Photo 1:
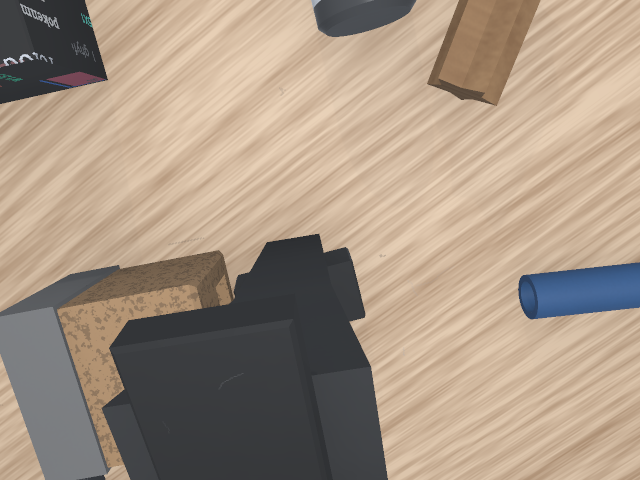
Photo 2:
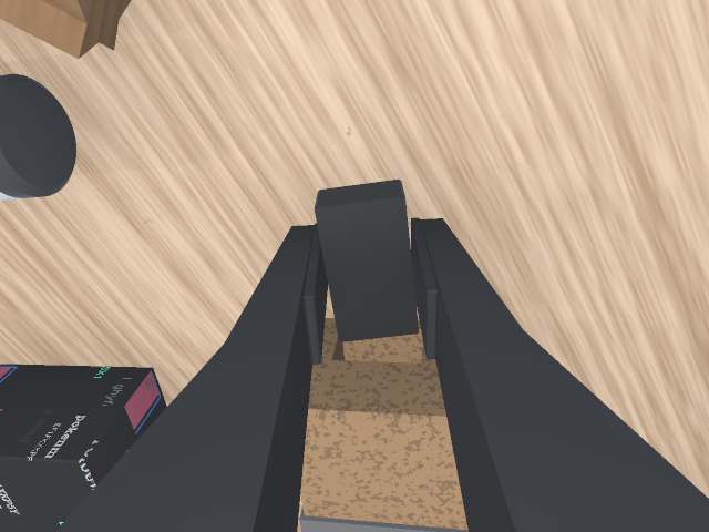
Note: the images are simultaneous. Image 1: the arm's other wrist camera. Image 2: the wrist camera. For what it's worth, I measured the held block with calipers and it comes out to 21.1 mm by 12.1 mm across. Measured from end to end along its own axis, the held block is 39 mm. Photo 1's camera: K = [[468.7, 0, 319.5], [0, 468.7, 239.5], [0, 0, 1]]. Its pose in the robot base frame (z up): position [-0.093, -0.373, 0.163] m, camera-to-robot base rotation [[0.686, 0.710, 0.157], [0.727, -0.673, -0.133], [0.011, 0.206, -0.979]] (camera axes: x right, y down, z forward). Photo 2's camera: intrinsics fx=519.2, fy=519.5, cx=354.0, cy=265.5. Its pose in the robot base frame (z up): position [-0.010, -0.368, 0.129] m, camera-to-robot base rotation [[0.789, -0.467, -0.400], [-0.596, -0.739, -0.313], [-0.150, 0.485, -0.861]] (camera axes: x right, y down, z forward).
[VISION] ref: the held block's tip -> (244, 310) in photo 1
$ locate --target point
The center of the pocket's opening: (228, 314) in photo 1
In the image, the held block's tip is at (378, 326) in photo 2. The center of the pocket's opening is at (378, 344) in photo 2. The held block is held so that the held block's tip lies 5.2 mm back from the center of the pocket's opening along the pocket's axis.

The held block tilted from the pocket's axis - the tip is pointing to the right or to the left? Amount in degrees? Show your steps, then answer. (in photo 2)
Tip at (378, 326)
30 mm back along its center line: (363, 225)
If it were straight, that would be at (371, 226)
The difference has a component of 7.5 px to the left
At about 4.07 px/mm, that's 7.5 / 4.07 = 1.8 mm
Its back end leans asin(1.8 / 30) = 3° that way, so its tip points to the right
Answer: Right, 3 degrees
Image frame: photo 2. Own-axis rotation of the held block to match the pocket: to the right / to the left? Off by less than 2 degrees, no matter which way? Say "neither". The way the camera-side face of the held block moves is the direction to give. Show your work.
Across its tip, its midline runs from (342, 330) to (414, 322)
Matched to the pocket, that would run from (342, 327) to (414, 325)
So it's rolled about 9° to the right
Answer: Left
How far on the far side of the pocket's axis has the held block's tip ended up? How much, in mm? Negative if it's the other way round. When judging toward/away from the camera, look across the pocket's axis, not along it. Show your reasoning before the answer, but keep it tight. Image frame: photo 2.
Photo 2: tip at (378, 326), pocket at (378, 344)
Photo 1: tip at (244, 310), pocket at (228, 314)
Let g be the gap along the axis, d the offset away from photo 2's camera, and s the offset to the right in photo 2
s ≈ 0.2 mm
In photo 2 it looks 4.7 mm out along the axis: 0.79 g + 0.61 d = 4.7
In photo 1 it looks 5.2 mm out along the axis: 0.97 g + 0.21 d + 0.11 s = 5.2
Solving: g = 5.1 mm, d = 1.1 mm
Answer: 1.1
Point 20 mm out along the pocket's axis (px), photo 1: (287, 303)
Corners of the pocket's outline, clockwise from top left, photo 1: (224, 274), (240, 338), (232, 357), (215, 287)
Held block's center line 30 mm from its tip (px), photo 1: (331, 288)
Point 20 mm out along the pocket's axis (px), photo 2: (374, 281)
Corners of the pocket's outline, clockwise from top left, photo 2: (341, 327), (423, 329), (421, 363), (331, 360)
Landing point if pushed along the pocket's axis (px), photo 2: (379, 342)
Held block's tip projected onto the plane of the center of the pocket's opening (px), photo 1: (229, 313)
